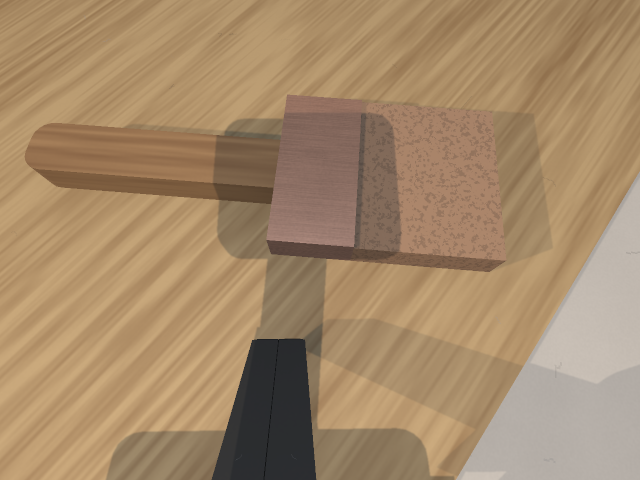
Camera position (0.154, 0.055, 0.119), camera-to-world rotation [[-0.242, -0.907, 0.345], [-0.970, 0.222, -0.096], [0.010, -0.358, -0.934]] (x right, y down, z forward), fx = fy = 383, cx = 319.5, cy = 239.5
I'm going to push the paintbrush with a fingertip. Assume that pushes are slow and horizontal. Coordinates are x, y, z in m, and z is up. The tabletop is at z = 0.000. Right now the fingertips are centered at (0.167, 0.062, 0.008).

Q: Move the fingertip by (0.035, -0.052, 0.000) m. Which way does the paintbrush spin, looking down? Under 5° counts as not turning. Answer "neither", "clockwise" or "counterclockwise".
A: counterclockwise
